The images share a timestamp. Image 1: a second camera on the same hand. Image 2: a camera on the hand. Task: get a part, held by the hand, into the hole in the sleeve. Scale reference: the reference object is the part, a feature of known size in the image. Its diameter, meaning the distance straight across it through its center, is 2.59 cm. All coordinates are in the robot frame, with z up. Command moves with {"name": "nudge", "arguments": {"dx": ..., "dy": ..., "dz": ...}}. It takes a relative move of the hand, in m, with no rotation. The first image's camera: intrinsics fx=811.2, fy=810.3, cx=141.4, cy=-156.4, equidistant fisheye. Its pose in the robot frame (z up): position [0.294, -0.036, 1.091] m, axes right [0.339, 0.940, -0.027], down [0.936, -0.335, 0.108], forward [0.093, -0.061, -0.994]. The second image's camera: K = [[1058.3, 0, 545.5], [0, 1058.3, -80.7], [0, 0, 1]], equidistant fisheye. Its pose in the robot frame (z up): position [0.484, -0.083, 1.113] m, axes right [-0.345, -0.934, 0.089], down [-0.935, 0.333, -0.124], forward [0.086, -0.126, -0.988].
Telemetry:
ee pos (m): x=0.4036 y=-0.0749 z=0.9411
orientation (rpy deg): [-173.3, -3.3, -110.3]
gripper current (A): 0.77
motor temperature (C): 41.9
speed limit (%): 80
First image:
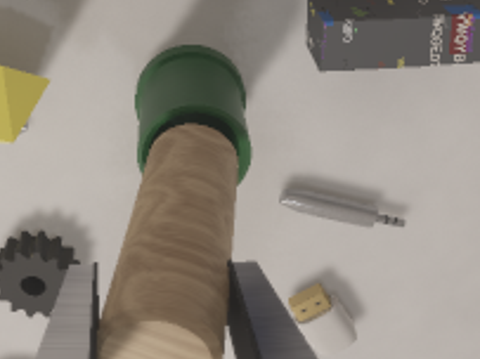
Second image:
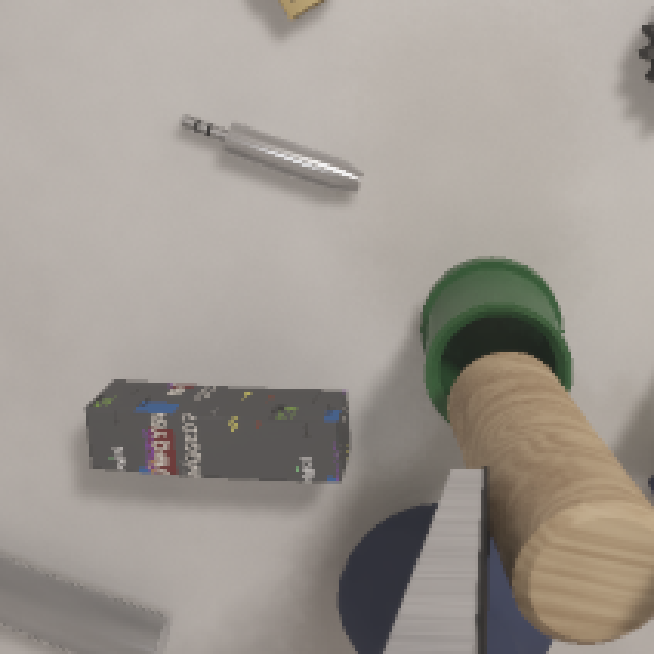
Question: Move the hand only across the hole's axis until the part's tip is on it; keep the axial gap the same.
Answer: {"name": "nudge", "arguments": {"dx": 0.0039, "dy": -0.0007, "dz": 0.0000}}
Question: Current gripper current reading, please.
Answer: 0.77 A
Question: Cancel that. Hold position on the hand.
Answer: {"name": "nudge", "arguments": {"dx": 0.0000, "dy": 0.0000, "dz": 0.0000}}
